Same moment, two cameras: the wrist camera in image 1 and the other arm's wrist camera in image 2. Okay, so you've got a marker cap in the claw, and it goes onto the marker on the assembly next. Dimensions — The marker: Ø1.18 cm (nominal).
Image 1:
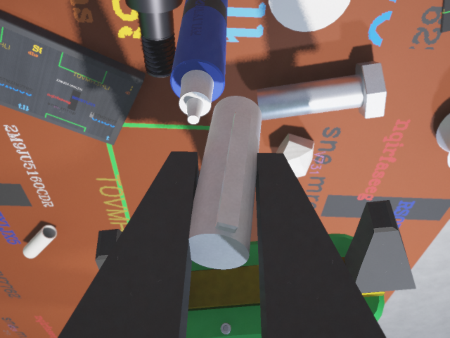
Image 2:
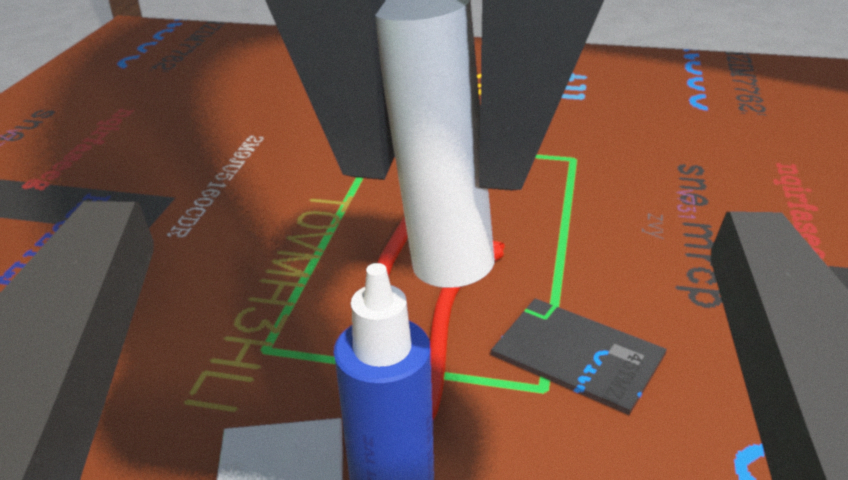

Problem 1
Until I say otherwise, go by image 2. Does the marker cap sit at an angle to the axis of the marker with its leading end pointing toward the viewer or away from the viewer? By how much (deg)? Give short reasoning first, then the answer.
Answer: If it were straight, the marker cap would be seen about 53° from end-on
It's seen about 54° from end-on
Its back end leans 54 - 53 = 1° away from the viewer, so its leading end points toward the viewer
=> Toward, 1°
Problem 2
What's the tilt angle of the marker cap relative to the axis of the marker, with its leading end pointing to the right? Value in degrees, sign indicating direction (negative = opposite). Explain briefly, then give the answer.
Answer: Leading end at x=453, y=263
30 mm back along its center line: x=435, y=119
If it were straight, that would be at x=452, y=120
The difference has a component of 17.2 px to the left
At about 5.94 px/mm, that's 17.2 / 5.94 = 2.9 mm
Its back end leans asin(2.9 / 30) = 6° that way, so its leading end points to the right
=> 6
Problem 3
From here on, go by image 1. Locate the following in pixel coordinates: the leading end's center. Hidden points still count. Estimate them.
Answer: x=237, y=114
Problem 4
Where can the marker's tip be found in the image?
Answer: x=193, y=119
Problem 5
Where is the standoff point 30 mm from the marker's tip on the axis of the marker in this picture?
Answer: x=185, y=191
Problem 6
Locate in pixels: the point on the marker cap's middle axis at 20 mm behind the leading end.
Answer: x=230, y=160
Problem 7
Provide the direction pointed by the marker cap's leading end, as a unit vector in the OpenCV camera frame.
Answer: [0.12, -0.72, 0.68]
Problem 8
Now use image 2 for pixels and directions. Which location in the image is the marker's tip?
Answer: x=376, y=269
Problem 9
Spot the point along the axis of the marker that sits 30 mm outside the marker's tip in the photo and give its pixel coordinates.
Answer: x=365, y=128
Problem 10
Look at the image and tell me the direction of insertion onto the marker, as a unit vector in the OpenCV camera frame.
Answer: [0.02, 0.82, 0.57]
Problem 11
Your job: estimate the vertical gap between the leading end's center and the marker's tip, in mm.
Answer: 0.9 mm
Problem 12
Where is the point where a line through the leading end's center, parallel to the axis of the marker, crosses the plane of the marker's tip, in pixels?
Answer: x=453, y=266
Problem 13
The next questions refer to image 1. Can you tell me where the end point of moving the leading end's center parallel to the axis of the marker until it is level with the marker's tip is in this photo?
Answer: x=237, y=113
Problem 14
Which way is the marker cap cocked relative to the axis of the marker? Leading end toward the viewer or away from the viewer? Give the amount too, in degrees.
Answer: 0°
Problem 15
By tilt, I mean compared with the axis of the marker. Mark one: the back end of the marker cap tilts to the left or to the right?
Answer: left
